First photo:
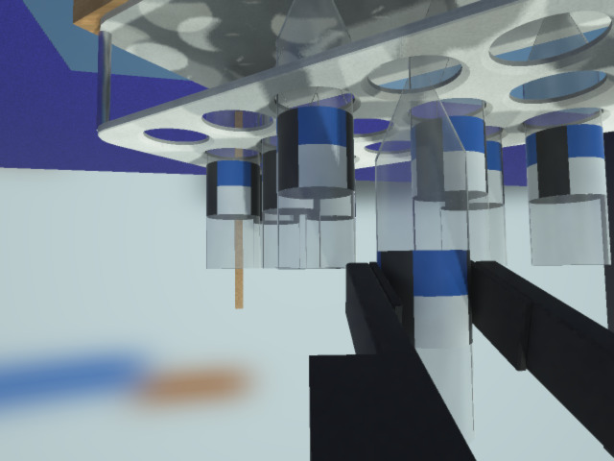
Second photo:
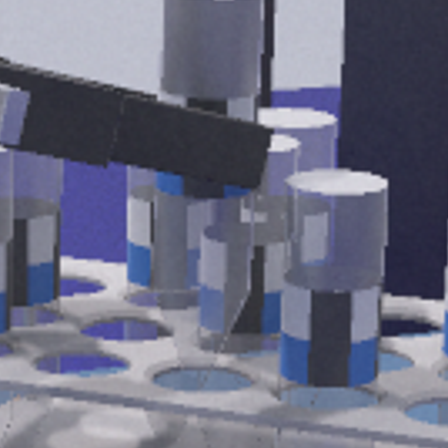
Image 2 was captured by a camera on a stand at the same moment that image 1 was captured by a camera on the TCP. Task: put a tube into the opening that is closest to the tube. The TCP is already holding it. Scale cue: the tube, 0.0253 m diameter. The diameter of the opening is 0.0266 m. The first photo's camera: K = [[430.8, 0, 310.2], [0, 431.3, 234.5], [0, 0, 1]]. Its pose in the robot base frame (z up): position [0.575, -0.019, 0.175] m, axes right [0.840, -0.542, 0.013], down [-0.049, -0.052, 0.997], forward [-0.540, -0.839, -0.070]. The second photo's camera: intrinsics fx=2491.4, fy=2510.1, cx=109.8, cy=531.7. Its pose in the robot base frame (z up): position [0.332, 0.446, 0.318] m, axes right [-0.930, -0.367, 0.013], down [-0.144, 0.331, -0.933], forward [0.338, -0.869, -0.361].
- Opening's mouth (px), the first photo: (413,80)
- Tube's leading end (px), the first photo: (417,79)
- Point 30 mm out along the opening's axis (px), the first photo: (416,183)
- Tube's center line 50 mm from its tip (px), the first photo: (422,254)
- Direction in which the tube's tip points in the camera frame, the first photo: [-0.01, -1.00, 0.05]
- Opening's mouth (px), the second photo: (202,374)
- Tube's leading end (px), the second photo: (197,373)
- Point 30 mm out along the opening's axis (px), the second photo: (205,261)
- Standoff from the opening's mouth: 0.2 mm
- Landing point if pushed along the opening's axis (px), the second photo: (197,374)
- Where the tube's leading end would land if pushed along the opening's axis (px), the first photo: (417,79)
